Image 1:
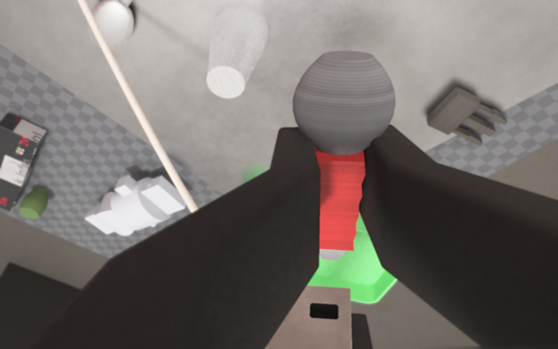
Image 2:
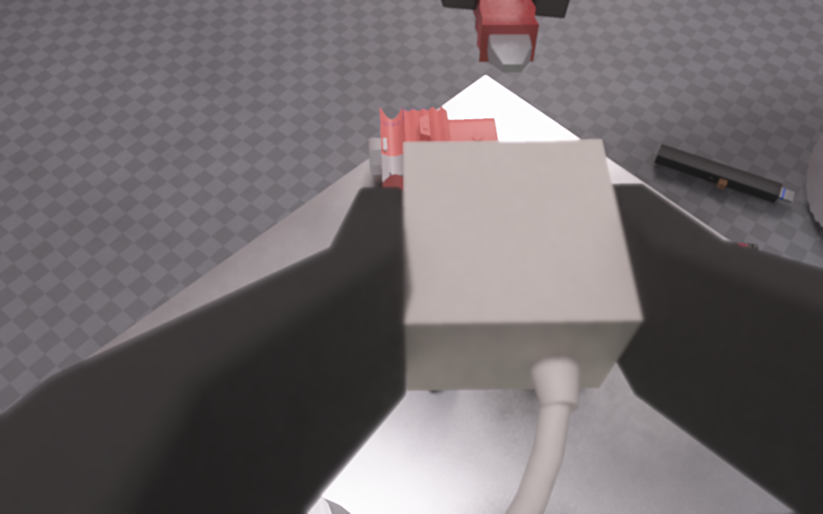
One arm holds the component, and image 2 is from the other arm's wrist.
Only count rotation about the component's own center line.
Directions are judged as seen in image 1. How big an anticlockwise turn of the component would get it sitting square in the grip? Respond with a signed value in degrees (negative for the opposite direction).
6
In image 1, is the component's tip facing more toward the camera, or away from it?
away
